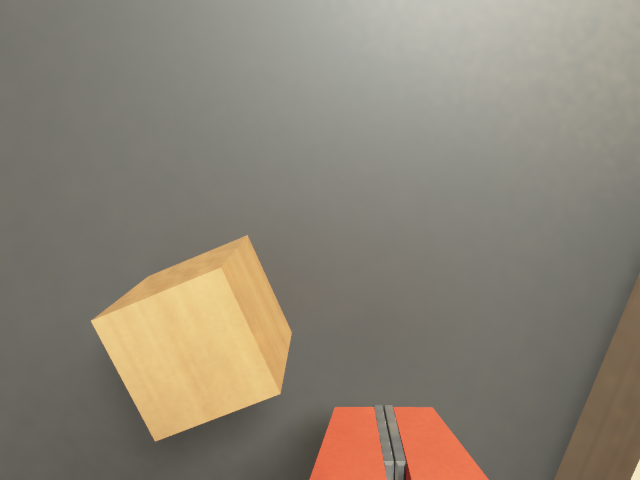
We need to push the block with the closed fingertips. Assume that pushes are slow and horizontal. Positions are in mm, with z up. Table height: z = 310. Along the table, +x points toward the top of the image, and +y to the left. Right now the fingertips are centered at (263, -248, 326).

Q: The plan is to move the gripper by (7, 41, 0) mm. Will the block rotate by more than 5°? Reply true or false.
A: true

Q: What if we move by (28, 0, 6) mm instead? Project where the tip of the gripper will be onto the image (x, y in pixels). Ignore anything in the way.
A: (390, 290)

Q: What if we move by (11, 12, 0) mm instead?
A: (316, 370)
